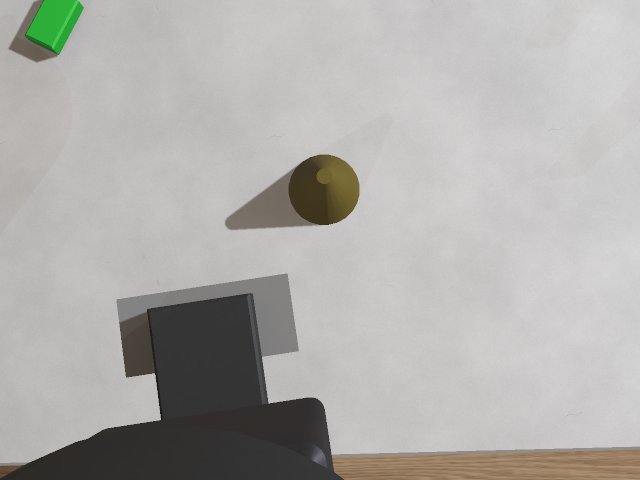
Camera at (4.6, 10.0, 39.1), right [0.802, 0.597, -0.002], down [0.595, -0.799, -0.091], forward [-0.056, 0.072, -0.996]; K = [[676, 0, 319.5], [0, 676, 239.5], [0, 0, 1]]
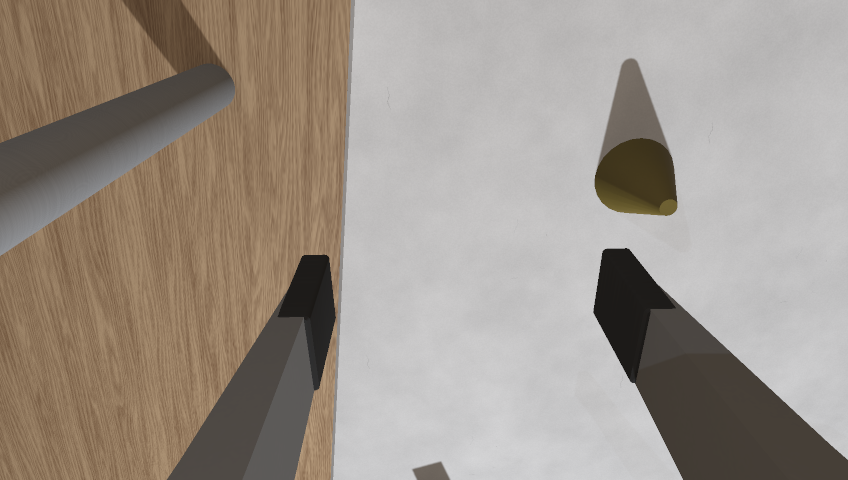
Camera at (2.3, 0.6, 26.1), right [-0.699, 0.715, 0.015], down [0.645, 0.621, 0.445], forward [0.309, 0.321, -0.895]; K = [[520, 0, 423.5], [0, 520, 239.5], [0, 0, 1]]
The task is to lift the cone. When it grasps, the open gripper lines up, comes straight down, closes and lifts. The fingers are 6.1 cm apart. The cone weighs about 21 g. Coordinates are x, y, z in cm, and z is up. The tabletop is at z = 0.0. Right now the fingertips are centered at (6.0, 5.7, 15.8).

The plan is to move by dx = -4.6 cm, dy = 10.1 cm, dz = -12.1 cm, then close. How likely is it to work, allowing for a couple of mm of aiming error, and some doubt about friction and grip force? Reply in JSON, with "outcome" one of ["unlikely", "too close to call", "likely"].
{"outcome": "likely"}

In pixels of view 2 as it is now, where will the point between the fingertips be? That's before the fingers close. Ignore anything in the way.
(660, 217)

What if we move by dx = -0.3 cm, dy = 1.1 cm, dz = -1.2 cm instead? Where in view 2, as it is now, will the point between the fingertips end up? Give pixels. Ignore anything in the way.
(497, 278)

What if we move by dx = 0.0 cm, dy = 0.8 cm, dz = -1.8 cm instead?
(479, 266)

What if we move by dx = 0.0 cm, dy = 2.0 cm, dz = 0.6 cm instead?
(525, 347)

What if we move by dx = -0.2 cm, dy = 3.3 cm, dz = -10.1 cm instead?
(500, 203)
